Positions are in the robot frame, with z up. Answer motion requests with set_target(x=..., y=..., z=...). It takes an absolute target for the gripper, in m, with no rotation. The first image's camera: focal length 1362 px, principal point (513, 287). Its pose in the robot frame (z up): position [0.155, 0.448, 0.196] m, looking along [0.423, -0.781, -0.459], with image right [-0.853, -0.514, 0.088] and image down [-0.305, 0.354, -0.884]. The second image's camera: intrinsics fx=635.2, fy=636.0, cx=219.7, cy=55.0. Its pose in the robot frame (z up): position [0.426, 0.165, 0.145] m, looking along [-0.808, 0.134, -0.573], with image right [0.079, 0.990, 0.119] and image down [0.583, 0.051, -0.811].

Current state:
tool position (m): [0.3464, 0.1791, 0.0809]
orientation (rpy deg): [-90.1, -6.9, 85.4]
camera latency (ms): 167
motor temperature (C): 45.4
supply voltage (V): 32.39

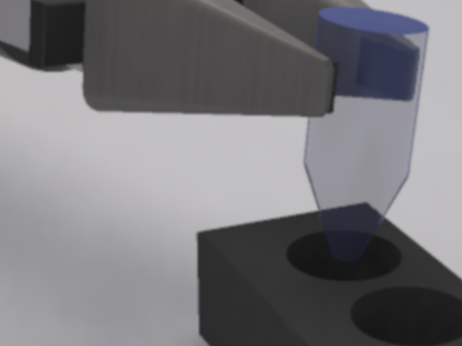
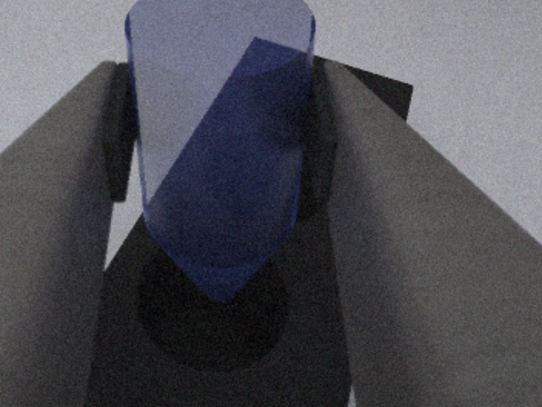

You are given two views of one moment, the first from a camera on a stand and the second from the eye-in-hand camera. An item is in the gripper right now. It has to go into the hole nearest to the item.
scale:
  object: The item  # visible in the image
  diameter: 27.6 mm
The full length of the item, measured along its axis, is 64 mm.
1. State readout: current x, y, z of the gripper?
[0.3464, 0.1791, 0.0809]

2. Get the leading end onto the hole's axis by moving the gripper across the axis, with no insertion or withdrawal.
set_target(x=0.3480, y=0.1776, z=0.0809)

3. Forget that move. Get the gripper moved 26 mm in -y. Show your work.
Now at [0.3464, 0.1791, 0.0809]
Move by [0.0000, -0.0260, 0.0000]
x: 0.3464 + 0.0000 = 0.3464
y: 0.1791 - 0.0260 = 0.1531
z: 0.0809 + 0.0000 = 0.0809
=> set_target(x=0.3464, y=0.1531, z=0.0809)
